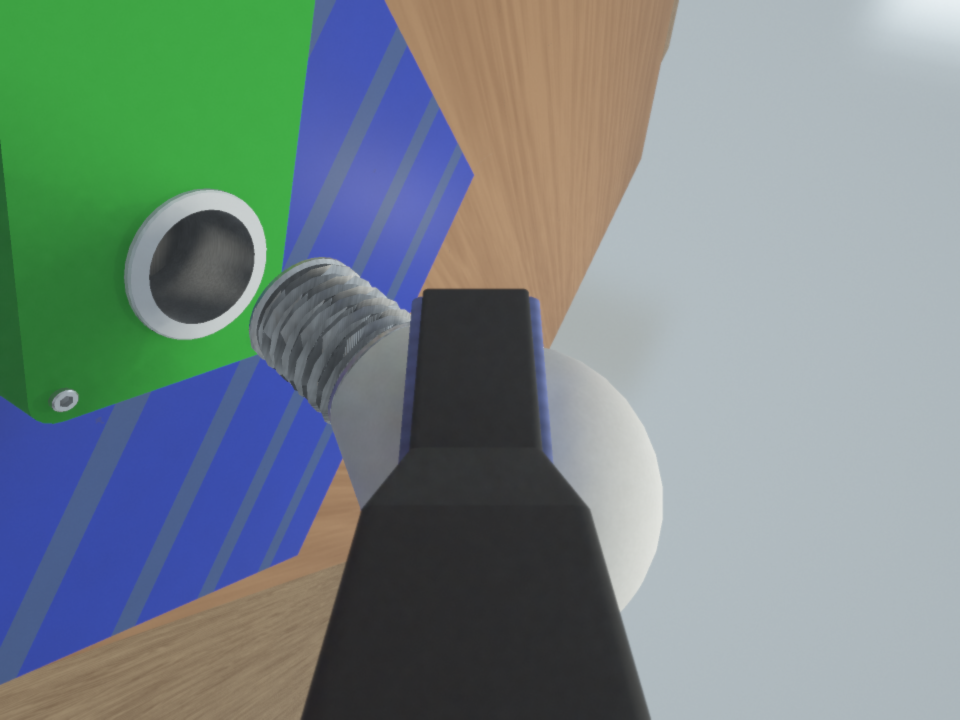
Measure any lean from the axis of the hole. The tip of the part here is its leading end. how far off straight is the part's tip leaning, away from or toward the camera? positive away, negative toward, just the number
+5°
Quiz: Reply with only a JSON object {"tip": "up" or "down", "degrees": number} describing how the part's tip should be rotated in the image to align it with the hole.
{"tip": "down", "degrees": 13}
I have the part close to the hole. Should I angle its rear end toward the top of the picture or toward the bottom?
Top
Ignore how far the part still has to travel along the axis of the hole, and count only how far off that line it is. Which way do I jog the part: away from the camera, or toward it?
away
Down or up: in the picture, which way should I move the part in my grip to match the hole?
down
